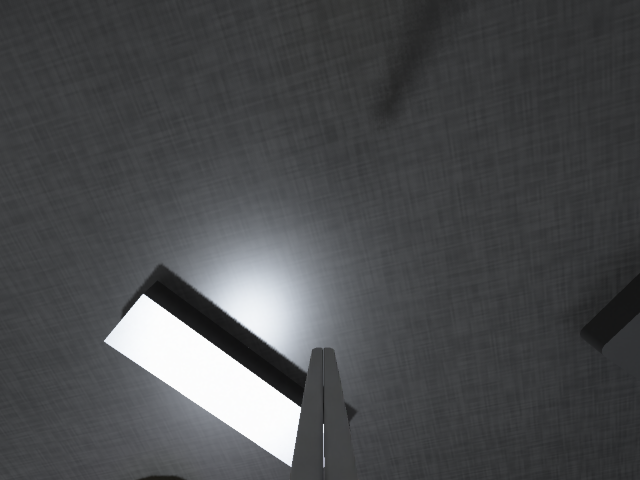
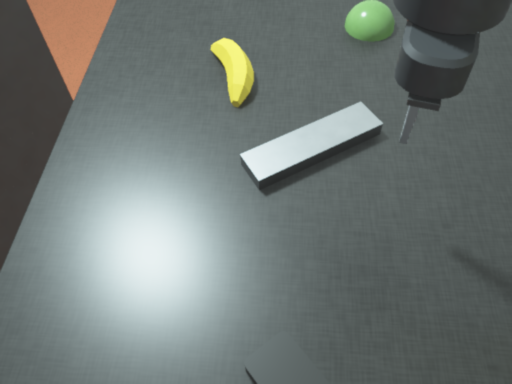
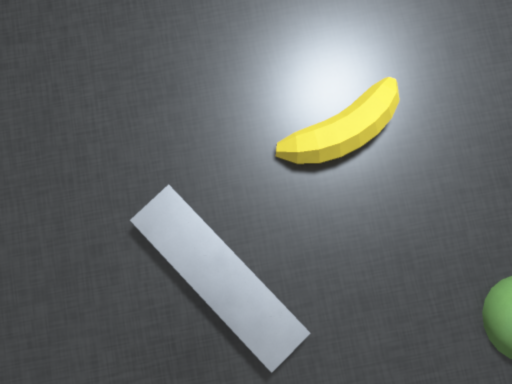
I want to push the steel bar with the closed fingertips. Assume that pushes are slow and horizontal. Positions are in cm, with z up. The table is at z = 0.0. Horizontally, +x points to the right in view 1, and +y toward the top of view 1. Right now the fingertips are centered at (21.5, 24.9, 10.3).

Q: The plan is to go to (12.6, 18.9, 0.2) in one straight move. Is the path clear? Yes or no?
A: No
